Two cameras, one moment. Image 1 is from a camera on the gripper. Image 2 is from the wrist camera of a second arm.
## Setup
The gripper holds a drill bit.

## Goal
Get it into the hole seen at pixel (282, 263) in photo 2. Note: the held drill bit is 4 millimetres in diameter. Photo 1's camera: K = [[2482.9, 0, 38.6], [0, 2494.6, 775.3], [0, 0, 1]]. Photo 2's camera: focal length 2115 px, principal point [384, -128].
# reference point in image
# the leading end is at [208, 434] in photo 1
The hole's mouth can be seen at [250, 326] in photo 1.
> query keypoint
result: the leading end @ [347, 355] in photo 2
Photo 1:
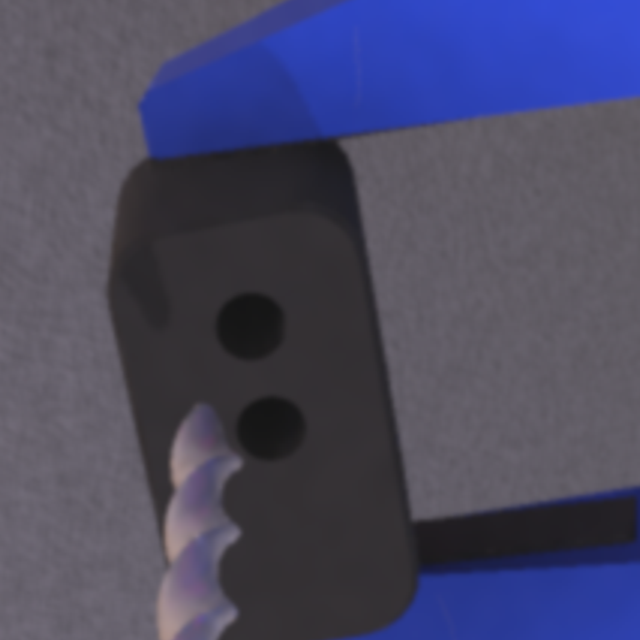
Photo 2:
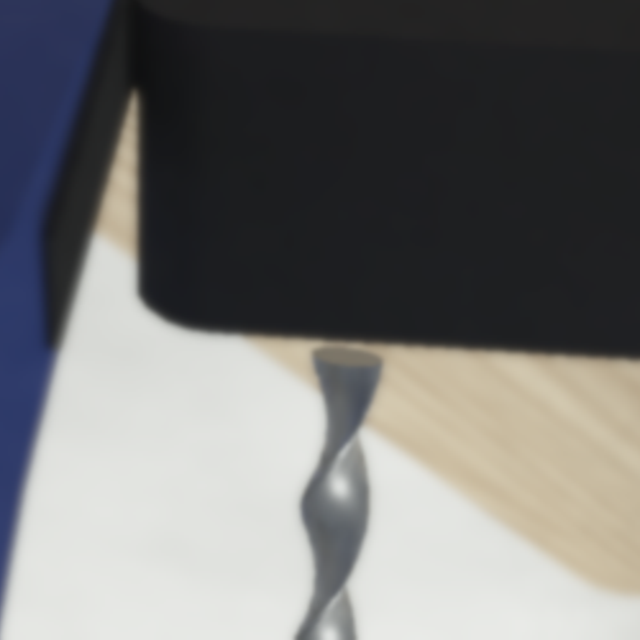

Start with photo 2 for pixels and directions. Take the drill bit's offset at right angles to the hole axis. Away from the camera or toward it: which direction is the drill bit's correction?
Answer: Toward the camera.
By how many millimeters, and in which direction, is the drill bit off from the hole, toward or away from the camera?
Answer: 3 mm away from the camera
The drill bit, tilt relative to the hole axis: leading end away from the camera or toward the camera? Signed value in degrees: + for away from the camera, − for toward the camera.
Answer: -1
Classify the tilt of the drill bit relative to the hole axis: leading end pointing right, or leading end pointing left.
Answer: right
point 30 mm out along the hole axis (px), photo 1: [256, 544]
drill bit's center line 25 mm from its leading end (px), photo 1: [197, 619]
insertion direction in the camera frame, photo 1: [0.06, -0.51, 0.86]
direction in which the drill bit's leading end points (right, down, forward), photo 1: [0.08, -0.48, 0.87]
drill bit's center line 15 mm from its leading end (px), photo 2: [328, 586]
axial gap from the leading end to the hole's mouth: 7 mm
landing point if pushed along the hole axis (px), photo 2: [352, 235]
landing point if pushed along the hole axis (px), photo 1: [209, 387]
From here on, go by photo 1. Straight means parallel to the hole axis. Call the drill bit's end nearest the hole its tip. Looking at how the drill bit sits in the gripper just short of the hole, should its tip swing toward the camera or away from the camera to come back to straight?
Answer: Its tip should swing 2° toward the camera.
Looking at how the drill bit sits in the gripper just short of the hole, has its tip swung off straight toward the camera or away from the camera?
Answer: Its tip has swung 2° away from the camera.
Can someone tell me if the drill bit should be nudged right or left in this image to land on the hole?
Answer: It should be nudged right.
